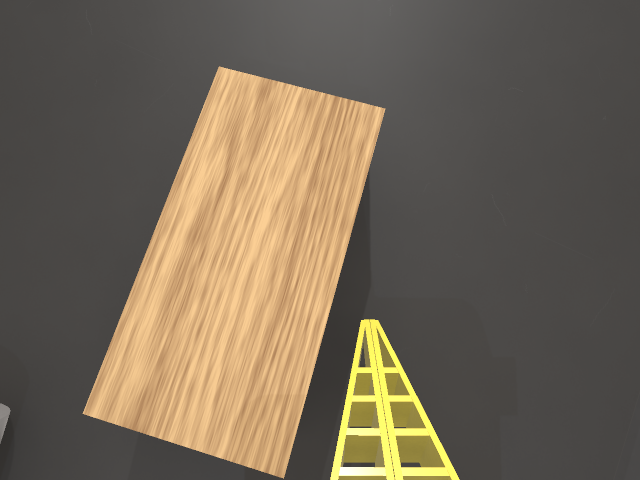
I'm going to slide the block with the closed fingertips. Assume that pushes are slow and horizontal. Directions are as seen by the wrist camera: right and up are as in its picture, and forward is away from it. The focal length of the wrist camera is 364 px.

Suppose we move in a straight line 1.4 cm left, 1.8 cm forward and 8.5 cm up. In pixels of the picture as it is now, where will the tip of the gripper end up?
(332, 124)

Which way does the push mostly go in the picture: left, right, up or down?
up

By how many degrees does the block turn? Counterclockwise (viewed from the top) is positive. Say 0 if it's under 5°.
12

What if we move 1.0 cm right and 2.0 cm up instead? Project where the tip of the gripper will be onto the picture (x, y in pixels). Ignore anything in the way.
(395, 276)
